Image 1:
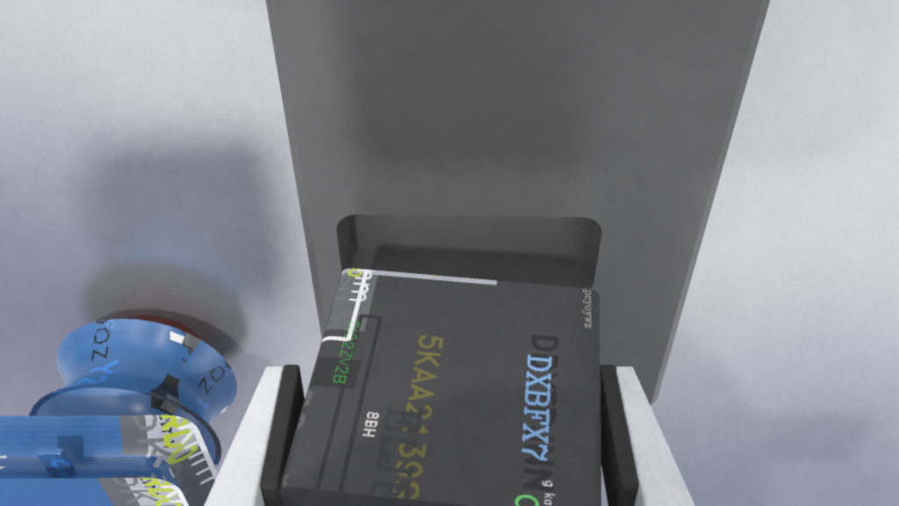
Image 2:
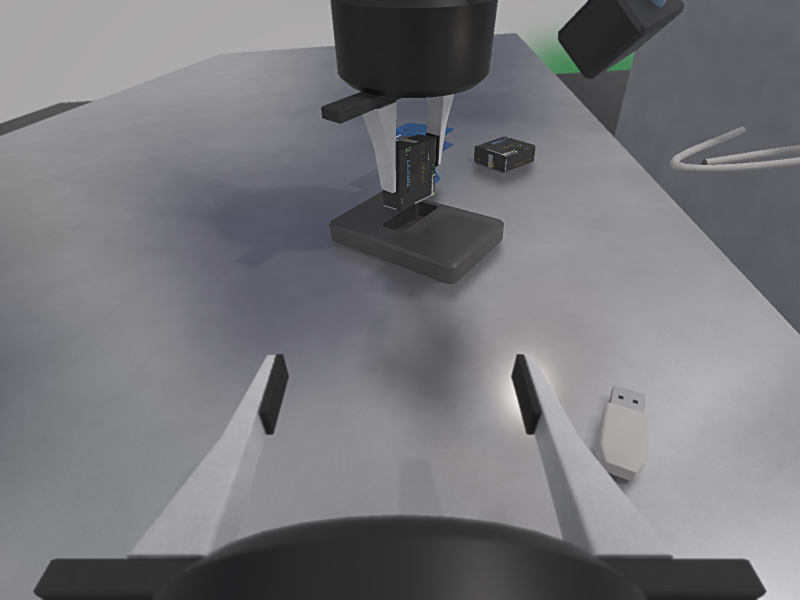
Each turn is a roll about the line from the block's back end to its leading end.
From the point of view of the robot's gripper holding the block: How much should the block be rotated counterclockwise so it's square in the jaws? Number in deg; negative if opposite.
0
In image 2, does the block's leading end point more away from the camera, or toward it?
Away
